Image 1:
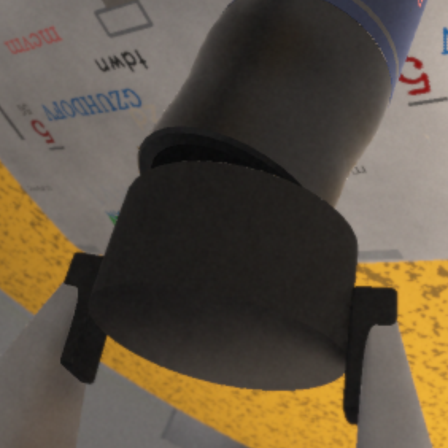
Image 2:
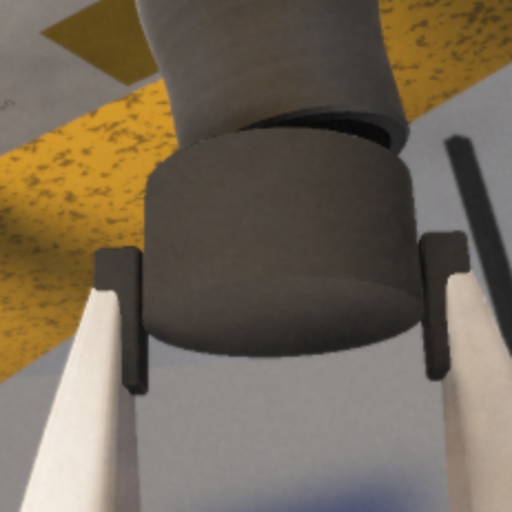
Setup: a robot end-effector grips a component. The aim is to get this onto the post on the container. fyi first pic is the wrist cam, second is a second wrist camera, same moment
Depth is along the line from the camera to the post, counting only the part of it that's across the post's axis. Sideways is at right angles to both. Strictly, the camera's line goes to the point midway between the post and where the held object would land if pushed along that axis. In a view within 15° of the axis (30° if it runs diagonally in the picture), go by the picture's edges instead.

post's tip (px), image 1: x=225, y=205
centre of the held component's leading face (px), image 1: x=239, y=234
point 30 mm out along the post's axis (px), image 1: x=148, y=352
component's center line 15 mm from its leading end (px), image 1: x=222, y=314
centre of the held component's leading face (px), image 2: x=278, y=190
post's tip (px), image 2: x=299, y=164
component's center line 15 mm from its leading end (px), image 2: x=282, y=285
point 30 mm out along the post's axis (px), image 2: x=347, y=352
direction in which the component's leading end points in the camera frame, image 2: [-0.07, -0.95, 0.31]
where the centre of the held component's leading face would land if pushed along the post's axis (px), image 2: x=272, y=166
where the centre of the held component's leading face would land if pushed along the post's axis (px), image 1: x=248, y=216
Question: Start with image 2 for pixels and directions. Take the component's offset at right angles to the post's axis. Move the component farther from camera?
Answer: Yes
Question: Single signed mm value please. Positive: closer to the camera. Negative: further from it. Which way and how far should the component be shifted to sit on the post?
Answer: -1.8
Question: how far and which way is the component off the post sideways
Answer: 4.1 mm left
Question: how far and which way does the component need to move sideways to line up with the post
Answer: 4.1 mm right
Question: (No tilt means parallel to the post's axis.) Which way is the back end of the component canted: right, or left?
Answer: It's canted left.
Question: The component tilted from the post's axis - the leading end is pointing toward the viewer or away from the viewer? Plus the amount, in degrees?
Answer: 5 degrees away
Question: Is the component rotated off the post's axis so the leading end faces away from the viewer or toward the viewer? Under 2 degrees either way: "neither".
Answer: away
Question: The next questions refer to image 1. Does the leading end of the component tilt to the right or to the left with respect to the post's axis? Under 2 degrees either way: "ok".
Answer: left
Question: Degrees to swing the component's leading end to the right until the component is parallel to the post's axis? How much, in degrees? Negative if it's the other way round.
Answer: +11
